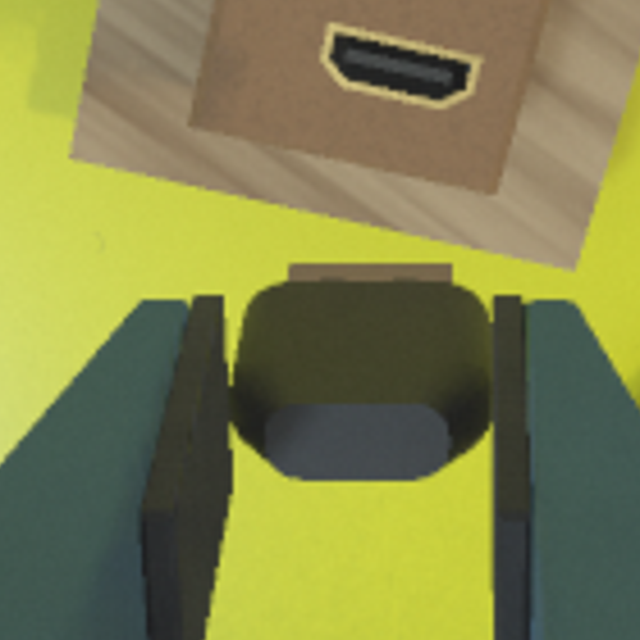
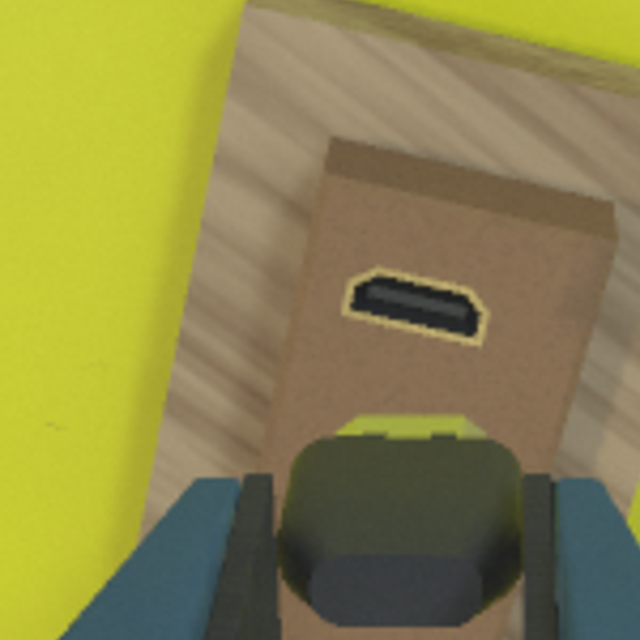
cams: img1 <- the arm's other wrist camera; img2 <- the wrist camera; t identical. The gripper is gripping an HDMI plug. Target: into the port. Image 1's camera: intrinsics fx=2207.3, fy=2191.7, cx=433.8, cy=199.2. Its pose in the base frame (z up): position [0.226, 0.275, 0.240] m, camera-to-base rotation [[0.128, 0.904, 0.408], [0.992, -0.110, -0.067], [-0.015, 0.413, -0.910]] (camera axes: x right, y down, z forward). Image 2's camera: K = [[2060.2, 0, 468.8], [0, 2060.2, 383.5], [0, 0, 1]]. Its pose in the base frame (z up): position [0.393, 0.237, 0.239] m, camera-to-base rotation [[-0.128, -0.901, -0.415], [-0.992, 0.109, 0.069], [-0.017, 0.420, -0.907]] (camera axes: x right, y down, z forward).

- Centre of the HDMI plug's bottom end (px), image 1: [371, 284]
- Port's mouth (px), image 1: [398, 69]
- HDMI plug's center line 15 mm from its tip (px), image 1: [363, 365]
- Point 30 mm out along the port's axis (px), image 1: [388, 187]
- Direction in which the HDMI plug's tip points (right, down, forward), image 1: [0.01, -0.40, 0.92]
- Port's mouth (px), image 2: [417, 304]
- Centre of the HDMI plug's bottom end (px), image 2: [411, 437]
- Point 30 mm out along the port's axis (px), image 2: [405, 421]
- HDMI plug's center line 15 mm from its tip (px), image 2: [403, 516]
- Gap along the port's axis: 41.7 mm
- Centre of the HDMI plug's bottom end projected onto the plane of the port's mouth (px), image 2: [427, 270]
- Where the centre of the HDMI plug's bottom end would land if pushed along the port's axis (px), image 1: [387, 105]

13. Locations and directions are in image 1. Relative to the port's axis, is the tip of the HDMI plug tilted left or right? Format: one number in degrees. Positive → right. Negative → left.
0

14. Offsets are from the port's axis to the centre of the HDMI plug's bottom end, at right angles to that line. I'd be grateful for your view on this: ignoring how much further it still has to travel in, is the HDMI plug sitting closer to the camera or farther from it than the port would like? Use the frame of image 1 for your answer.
farther

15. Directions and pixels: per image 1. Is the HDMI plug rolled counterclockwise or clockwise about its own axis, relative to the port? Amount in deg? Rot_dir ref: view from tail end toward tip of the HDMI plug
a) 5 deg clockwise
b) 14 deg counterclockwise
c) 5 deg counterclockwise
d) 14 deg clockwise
b

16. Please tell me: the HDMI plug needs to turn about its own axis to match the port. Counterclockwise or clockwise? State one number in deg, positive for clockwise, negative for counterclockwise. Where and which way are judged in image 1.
+14

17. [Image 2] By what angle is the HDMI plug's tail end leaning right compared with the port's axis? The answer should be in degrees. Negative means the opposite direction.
0

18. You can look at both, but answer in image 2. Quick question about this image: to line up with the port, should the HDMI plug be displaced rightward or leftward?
It should be displaced leftward.

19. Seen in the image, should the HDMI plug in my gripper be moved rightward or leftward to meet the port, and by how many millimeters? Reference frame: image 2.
Leftward, 0.7 mm
